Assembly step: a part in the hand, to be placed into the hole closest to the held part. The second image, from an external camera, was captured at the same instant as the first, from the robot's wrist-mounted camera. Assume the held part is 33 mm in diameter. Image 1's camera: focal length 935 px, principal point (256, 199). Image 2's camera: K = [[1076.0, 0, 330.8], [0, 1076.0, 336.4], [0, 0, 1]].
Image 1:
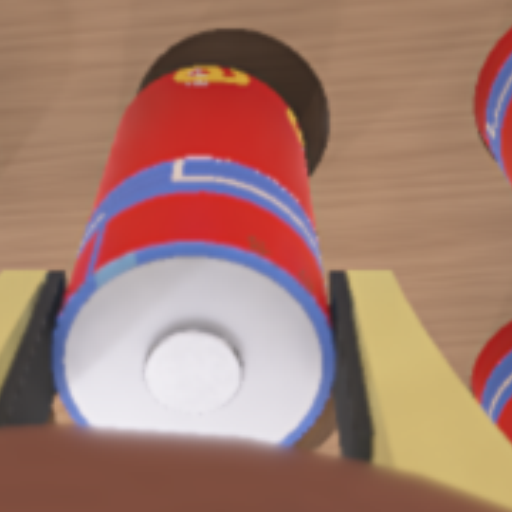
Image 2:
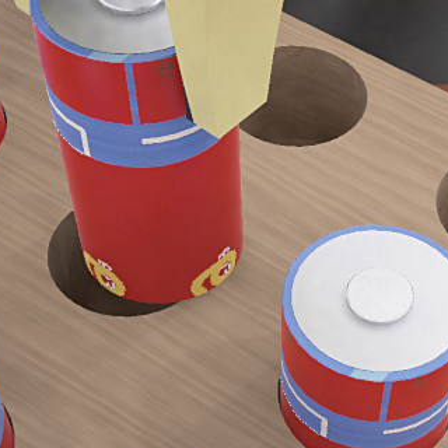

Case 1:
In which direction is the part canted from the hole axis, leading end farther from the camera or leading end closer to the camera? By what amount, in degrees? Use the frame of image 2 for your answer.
Closer, 1 degree
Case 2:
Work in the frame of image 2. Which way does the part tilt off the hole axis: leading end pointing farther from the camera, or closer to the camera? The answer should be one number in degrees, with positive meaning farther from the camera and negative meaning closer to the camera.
-1
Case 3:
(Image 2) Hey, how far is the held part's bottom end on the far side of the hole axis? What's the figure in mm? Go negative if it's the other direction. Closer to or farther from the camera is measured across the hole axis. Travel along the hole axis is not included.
0.4
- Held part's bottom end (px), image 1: (208, 156)
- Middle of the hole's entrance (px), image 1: (231, 124)
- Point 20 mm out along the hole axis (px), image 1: (228, 171)
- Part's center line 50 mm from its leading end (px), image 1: (197, 315)
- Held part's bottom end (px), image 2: (163, 241)
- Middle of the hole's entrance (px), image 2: (131, 250)
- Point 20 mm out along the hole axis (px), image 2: (119, 183)
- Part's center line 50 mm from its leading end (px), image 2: (139, 48)
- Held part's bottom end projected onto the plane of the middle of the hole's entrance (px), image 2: (164, 244)
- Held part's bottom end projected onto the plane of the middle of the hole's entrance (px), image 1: (209, 154)
